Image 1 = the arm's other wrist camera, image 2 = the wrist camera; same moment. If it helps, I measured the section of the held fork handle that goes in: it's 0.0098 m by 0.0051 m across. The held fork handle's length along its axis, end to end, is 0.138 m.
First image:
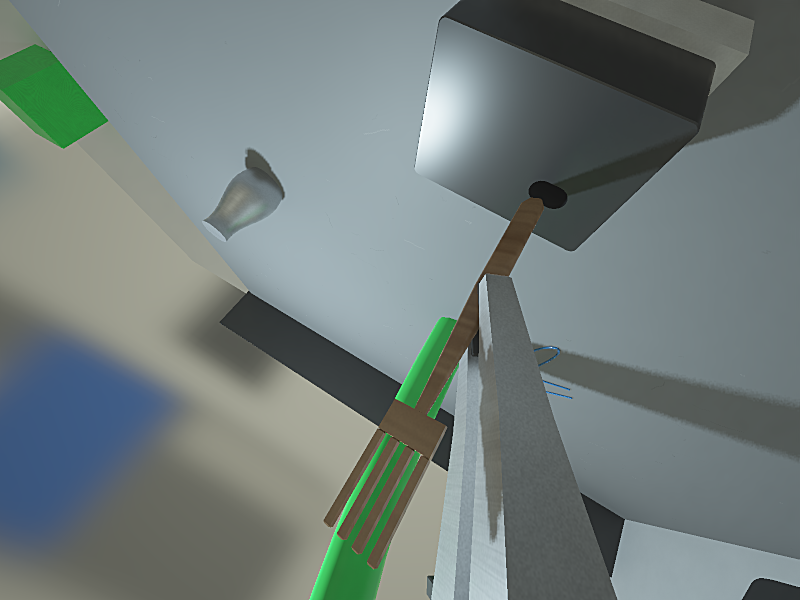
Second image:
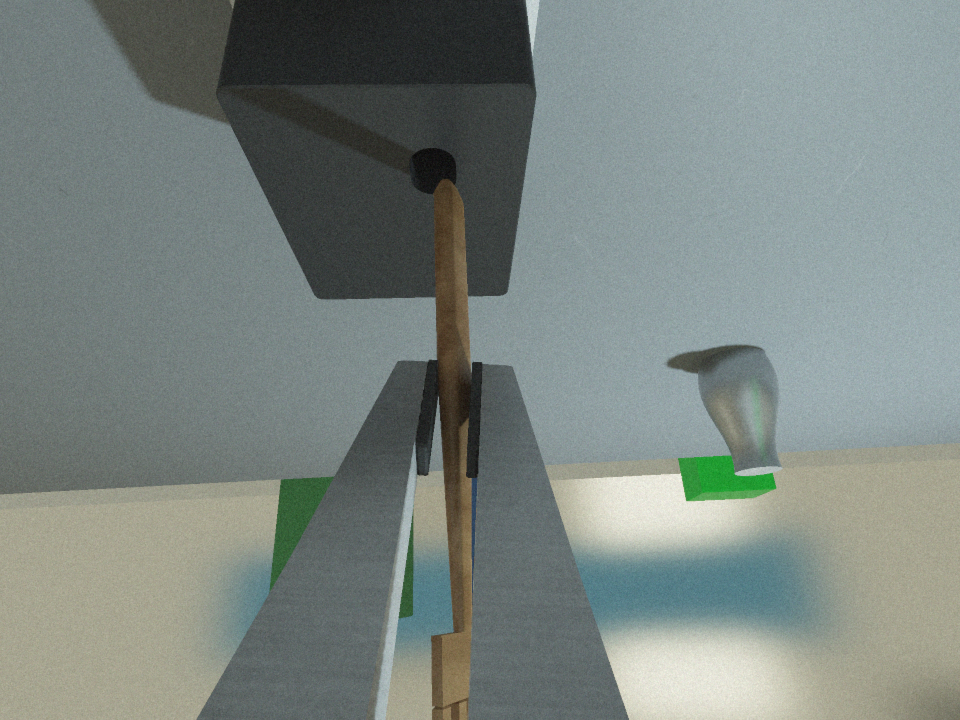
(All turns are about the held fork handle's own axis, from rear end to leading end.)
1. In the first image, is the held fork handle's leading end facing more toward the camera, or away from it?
Away

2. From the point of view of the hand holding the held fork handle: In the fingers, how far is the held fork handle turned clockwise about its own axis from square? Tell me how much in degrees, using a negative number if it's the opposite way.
-27

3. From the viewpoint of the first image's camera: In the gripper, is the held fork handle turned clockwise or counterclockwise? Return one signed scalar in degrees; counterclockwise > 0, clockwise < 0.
27
